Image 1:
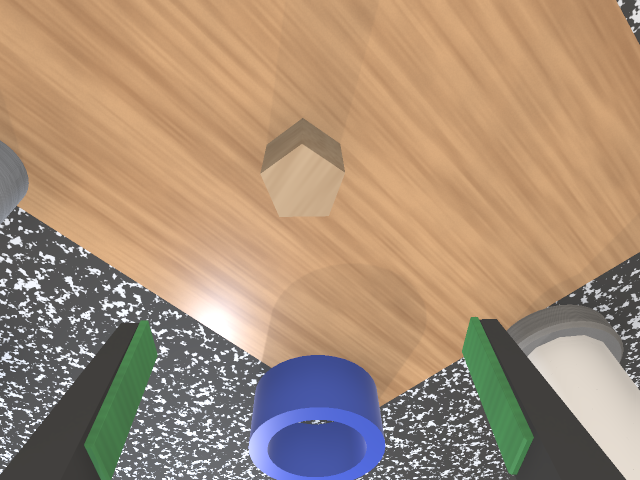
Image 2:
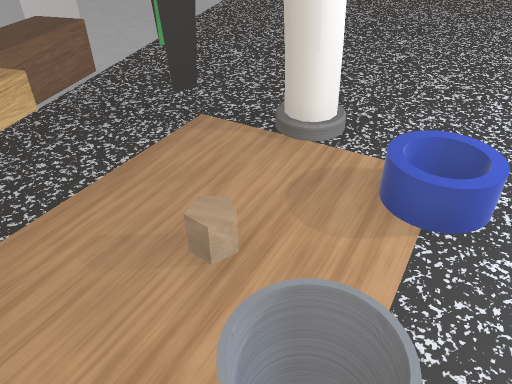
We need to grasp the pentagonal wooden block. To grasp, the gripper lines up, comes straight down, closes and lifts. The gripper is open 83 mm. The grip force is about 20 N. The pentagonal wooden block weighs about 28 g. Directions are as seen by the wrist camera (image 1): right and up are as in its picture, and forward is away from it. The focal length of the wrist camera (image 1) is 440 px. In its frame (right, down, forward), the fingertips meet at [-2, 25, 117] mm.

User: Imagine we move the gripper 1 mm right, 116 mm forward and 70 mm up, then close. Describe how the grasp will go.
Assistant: It's held firmly, and lifts cleanly.

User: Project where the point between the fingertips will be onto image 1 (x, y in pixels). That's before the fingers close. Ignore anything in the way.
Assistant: [317, 156]

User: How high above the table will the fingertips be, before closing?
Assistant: 23 mm

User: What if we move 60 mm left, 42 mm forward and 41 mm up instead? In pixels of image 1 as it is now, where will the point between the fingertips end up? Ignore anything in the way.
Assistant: [147, 197]

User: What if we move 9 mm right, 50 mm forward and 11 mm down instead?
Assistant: [338, 336]

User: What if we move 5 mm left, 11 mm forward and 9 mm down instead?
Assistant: [293, 357]

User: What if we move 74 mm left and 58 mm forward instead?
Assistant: [127, 304]
